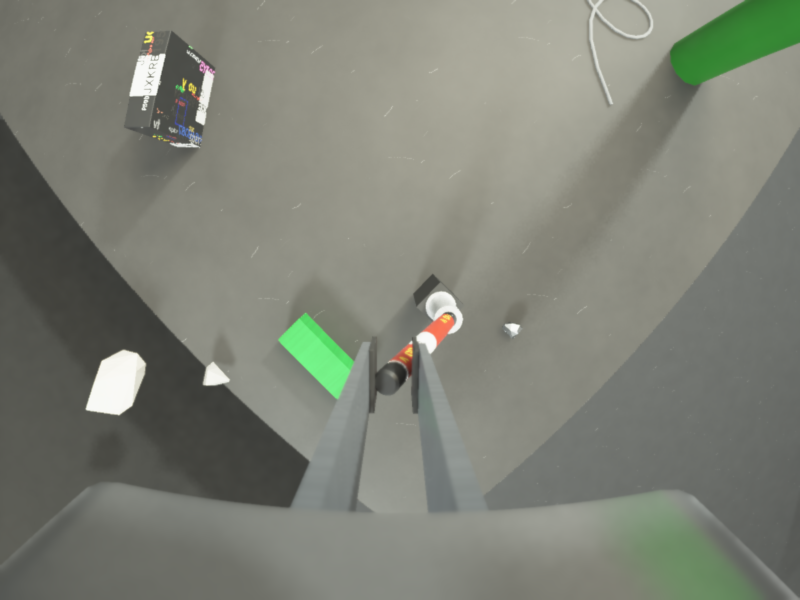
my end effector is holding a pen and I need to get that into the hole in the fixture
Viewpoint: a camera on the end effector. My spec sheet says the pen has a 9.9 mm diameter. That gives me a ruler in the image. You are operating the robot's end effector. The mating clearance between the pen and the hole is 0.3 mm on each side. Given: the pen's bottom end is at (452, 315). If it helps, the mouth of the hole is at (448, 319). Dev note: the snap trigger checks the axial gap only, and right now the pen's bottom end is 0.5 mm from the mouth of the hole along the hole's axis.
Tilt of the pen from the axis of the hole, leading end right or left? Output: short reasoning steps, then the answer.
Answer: Leading end at (452, 315)
50 mm back along its center line: (431, 336)
If it were straight, that would be at (465, 334)
The difference has a component of 33.0 px left
At about 2.05 px/mm, that's 33.0 / 2.05 = 16.1 mm
Its back end leans asin(16.1 / 50) = 19° that way, so its leading end points right
So: right
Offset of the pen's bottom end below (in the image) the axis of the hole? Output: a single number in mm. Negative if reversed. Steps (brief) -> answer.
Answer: Leading end at (452, 315), hole at (448, 319)
Gap along the axis ≈ 0.5 mm
Pushed straight in, it lands at (452, 315)
Its miss has a component of 4.4 px up in the image
Scale that way ≈ 1.65 px/mm
Offset = 4.4 / 1.65 = 2.7 mm
So: -2.7
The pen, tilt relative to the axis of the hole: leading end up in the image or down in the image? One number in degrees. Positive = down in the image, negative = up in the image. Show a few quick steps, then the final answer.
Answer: Leading end at (452, 315)
50 mm back along its center line: (431, 336)
If it were straight, that would be at (465, 334)
The difference has a component of 3.1 px down in the image
At about 2.01 px/mm, that's 3.1 / 2.01 = 1.5 mm
Its back end leans asin(1.5 / 50) = 2° that way, so its leading end points up in the image
So: -2
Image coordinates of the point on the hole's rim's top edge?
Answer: (448, 311)
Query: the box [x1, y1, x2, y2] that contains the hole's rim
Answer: [439, 311, 456, 328]
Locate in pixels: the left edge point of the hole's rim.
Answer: (439, 319)
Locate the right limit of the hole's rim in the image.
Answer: (456, 319)
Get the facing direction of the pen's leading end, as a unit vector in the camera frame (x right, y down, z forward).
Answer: [0.32, -0.18, 0.93]
